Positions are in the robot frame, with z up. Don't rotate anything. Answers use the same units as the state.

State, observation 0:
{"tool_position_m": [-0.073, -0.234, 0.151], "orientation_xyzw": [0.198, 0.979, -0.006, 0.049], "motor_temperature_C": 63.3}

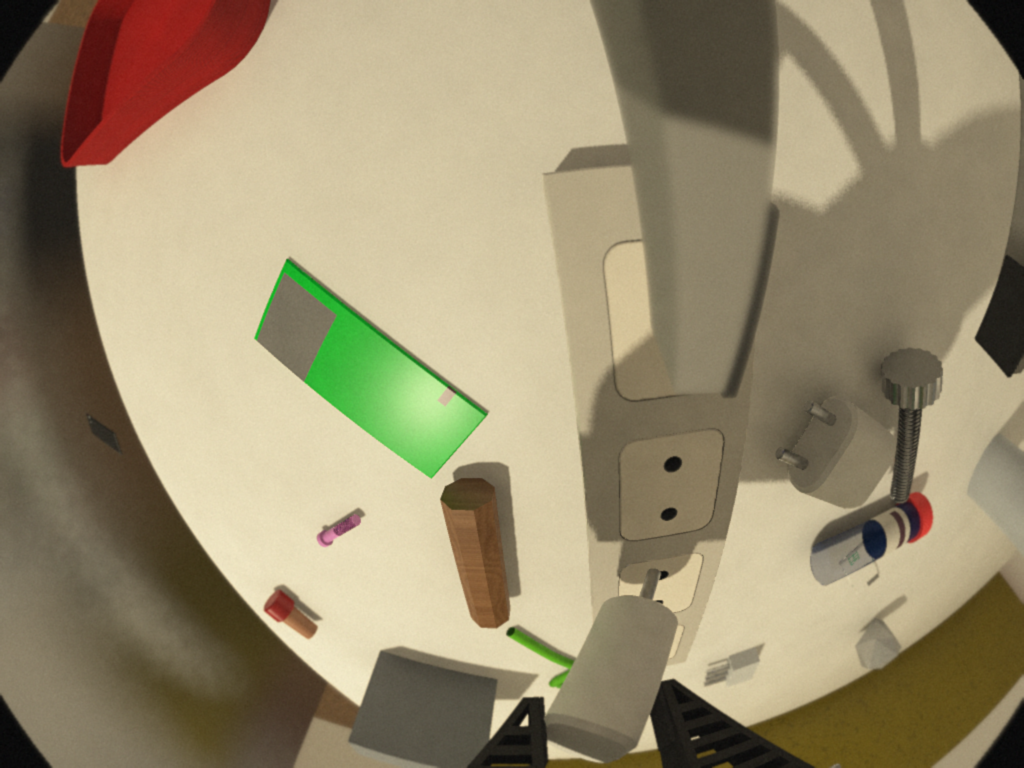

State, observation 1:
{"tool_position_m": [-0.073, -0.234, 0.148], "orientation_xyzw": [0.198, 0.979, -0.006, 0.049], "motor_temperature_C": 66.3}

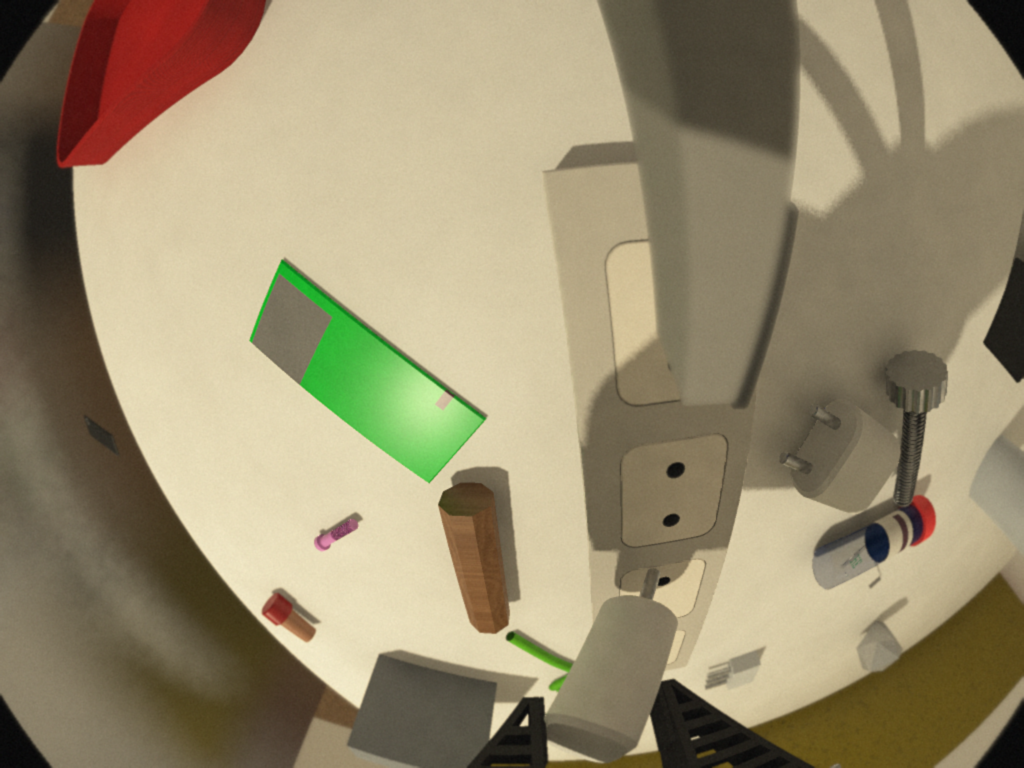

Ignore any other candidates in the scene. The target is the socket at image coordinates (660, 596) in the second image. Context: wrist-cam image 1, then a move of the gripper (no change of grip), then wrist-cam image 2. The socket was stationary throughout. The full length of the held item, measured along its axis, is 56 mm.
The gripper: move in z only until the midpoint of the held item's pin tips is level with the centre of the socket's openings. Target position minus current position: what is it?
[0.000, 0.000, -0.007]
